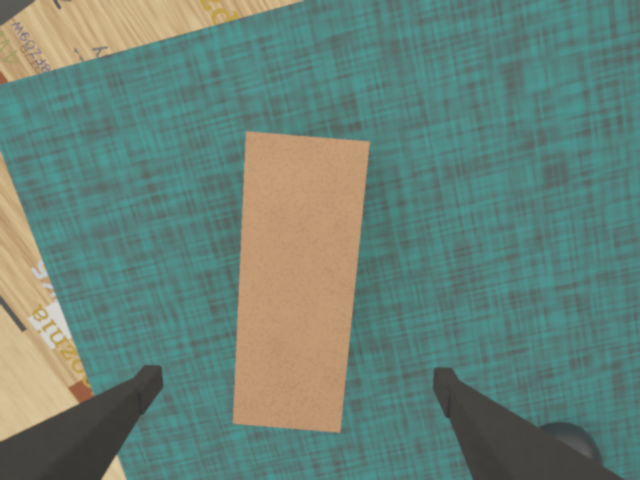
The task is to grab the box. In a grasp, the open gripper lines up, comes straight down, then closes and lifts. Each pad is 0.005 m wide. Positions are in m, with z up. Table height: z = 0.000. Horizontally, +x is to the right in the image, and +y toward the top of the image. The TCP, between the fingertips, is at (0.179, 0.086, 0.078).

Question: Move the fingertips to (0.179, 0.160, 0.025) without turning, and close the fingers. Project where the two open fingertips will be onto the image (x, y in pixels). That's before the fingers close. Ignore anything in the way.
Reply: (200, 150) and (411, 150)

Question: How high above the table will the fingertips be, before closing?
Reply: 0.025 m

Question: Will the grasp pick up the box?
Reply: Yes

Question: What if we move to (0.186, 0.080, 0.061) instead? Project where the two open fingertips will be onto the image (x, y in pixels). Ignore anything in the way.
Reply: (200, 366) and (439, 368)

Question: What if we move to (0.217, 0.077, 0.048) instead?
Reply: (285, 360) and (508, 362)

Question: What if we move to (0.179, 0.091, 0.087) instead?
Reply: (151, 375) and (440, 377)
